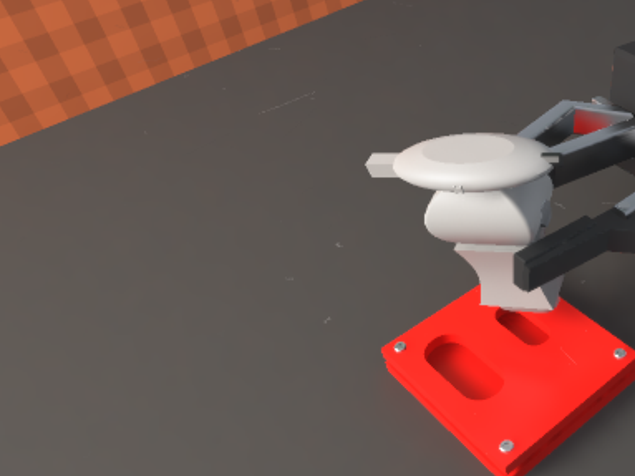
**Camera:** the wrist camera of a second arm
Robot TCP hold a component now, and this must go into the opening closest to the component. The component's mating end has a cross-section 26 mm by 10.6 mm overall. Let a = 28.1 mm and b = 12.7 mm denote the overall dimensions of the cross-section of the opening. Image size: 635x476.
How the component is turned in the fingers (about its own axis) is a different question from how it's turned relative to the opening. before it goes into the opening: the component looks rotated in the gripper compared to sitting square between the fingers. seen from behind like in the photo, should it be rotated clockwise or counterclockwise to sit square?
clockwise

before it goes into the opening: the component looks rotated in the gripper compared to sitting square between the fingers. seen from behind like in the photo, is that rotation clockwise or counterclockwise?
counterclockwise

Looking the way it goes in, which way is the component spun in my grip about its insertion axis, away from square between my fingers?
Counterclockwise

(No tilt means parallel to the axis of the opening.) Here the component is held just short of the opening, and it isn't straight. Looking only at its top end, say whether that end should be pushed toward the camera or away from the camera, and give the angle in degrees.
Away from the camera, 3°

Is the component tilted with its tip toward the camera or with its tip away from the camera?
It's tilted 3° with its tip away from the camera.

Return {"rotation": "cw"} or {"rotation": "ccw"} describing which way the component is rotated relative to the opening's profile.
{"rotation": "ccw"}

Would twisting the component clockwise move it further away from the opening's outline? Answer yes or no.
No

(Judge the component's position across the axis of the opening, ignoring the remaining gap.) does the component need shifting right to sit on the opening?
no

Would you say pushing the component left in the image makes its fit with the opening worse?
No

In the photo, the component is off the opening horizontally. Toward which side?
The right side

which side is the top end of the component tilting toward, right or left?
left

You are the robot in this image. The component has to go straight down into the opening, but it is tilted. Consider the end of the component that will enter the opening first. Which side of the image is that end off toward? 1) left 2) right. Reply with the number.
2

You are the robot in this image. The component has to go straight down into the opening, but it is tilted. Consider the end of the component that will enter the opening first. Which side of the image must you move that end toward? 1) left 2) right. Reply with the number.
1

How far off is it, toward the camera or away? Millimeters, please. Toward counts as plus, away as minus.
+1 mm
